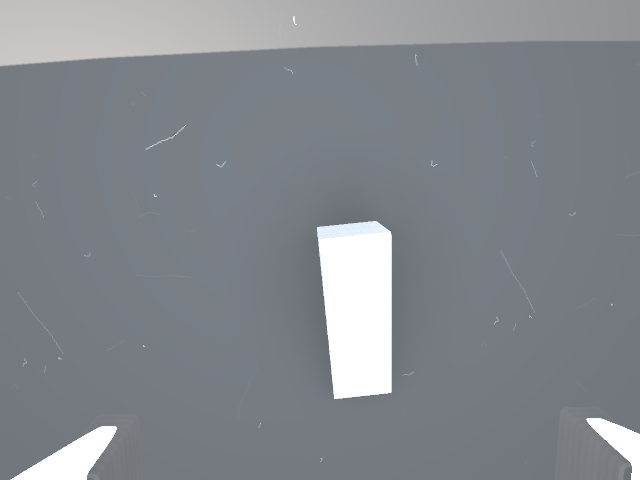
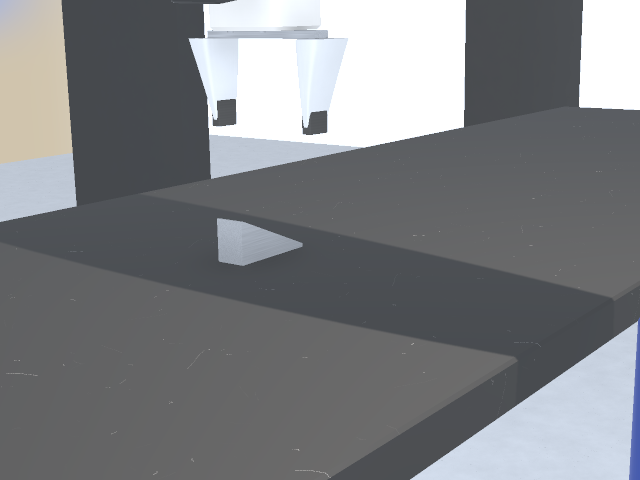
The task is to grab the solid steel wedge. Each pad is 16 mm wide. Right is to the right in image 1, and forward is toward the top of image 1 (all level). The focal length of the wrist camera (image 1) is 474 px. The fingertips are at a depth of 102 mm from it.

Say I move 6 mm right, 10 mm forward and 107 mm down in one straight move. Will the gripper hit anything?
Yes

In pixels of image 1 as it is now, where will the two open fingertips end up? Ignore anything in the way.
[239, 285] and [443, 283]

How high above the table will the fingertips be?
-7 mm
